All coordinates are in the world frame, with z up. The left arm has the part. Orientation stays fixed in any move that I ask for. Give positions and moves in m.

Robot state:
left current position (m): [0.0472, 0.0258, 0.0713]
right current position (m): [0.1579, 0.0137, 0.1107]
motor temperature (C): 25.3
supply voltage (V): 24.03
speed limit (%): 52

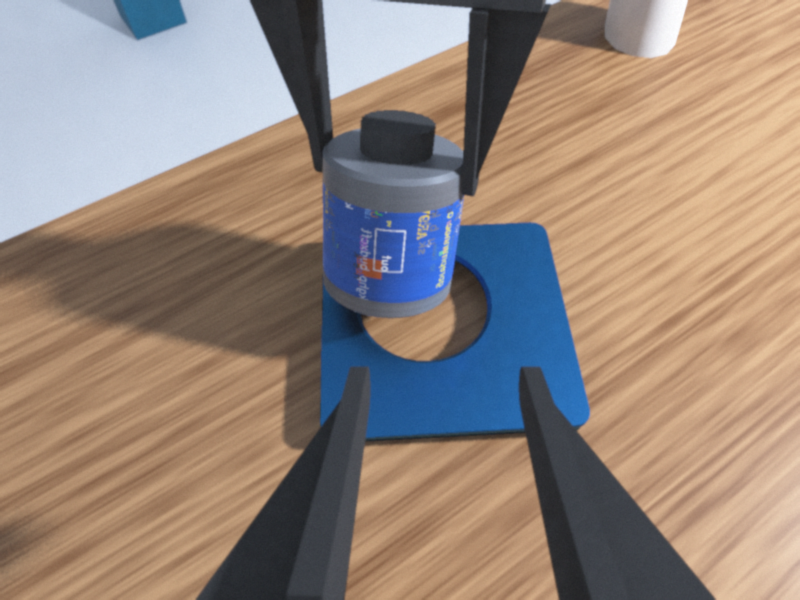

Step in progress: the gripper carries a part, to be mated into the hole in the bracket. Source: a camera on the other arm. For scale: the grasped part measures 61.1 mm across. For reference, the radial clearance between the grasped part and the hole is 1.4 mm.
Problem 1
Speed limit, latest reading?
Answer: 52%

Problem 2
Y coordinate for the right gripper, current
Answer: 0.0137 m

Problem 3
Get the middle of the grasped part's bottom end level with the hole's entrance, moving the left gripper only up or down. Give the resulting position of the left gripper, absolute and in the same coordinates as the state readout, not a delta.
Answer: [0.0472, 0.0258, 0.0594]

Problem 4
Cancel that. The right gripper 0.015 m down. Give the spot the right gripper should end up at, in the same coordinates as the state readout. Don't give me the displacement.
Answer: [0.1579, 0.0137, 0.0957]
